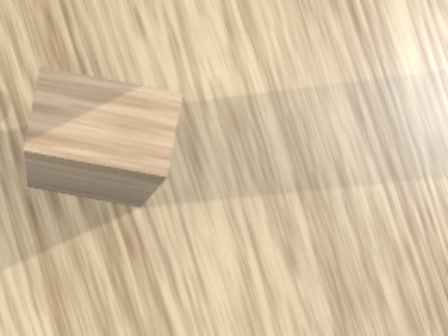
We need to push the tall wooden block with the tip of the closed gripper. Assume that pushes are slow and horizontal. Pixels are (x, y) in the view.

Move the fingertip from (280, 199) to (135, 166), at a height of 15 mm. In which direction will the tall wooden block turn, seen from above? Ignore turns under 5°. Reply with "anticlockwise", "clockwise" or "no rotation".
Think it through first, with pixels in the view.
In the view, it goes mostly left.
The center of mass is at (95, 145). Projected to the push's height, it's at (92, 156).
The push's line passes through the center of mass.
Pushing left, through the center of mass, slides it with almost no turn.
Answer: no rotation
